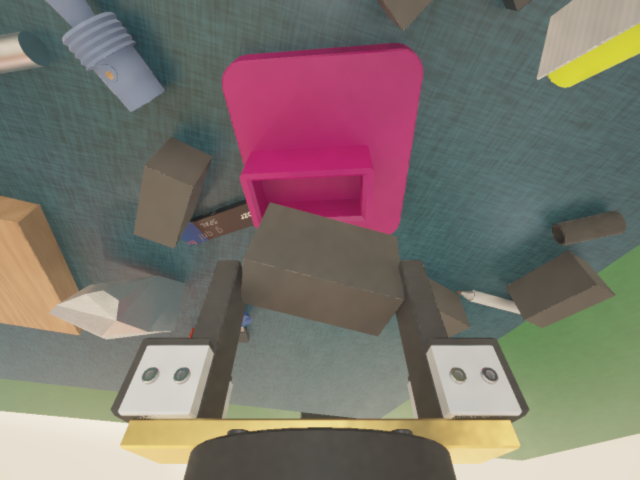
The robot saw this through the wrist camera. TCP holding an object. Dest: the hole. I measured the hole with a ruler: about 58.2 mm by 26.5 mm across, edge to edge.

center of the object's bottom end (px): [327, 240]
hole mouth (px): [308, 201]
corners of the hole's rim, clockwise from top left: [250, 182], [363, 177], [361, 218], [261, 221]
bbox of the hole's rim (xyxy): [250, 177, 363, 221]
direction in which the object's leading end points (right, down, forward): [0.13, -0.64, 0.75]
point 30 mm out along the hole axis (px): [305, 239]
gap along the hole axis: 31 mm
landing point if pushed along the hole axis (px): [327, 200]
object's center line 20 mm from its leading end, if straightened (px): [326, 273]

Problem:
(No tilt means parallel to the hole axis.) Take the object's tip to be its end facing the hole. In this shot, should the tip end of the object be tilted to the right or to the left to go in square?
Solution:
It should be tilted to the left.

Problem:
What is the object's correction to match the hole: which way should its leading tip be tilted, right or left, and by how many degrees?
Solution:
Left, 6 degrees

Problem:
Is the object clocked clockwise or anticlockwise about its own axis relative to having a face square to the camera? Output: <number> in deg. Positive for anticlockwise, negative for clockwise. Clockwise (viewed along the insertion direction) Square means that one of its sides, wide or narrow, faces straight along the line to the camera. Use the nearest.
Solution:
-7

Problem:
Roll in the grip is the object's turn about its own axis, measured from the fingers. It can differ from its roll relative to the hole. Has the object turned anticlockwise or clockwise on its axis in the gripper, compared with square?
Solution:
clockwise

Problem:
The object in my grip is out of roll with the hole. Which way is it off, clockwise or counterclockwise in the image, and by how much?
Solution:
Clockwise, by 17°.

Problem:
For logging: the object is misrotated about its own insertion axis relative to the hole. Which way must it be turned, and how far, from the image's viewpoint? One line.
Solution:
counterclockwise 17 degrees

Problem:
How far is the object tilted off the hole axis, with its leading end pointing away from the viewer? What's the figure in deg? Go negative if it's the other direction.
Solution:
3

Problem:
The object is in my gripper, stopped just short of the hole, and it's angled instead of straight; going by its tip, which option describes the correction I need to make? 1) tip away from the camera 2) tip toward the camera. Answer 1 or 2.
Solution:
2

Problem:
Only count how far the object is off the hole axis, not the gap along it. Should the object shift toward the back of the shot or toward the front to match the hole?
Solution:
Toward the back
